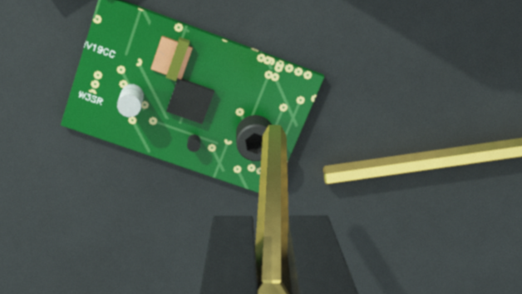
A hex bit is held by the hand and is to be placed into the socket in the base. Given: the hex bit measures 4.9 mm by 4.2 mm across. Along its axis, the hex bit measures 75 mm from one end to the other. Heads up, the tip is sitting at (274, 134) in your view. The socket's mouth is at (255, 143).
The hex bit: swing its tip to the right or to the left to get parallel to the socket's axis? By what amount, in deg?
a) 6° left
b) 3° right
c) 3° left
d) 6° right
c
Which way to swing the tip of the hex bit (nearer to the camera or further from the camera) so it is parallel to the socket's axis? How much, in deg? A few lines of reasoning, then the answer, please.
If it were straight, the hex bit would be seen about 21° from end-on
It's seen about 16° from end-on
Its tail end leans 21 - 16 = 5° nearer to the camera, so its tip points further from the camera
Answer: Nearer, 5°
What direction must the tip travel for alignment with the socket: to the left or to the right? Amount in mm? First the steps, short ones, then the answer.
Tip at (274, 134), socket at (255, 143)
Gap along the axis ≈ 15.8 mm
Pushed straight in, it lands at (271, 109)
Its miss has a component of 18.9 px to the right
Scale that way ≈ 4.4 px/mm
Offset = 18.9 / 4.4 = 4.3 mm
Answer: Left, 4.3 mm
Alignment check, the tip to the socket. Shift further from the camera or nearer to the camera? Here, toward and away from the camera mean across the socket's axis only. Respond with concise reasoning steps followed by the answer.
Tip at (274, 134), socket at (255, 143)
Gap along the axis ≈ 15.8 mm
Pushed straight in, it lands at (271, 109)
Its miss has a component of 31.6 px nearer to the camera
Scale that way ≈ 4.15 px/mm
Offset = 31.6 / 4.15 = 7.6 mm
Answer: Further
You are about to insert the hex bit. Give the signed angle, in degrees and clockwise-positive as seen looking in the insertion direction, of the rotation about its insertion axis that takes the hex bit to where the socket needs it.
+21°
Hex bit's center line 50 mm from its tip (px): (272, 224)
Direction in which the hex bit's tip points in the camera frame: [0.05, -0.37, 0.93]
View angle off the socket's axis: 21°
